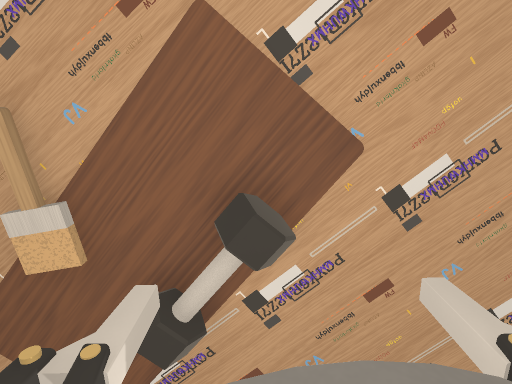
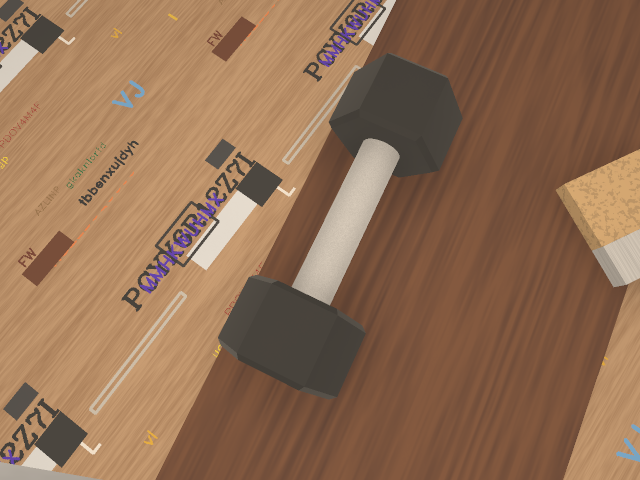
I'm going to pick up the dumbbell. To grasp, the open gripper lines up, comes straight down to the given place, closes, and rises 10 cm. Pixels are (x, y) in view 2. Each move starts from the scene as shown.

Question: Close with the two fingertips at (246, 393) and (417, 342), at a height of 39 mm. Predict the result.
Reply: It slips out of the fingers as they lift.

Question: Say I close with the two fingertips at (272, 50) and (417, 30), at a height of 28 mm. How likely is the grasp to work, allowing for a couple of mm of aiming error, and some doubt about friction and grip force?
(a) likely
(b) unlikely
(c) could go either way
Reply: b
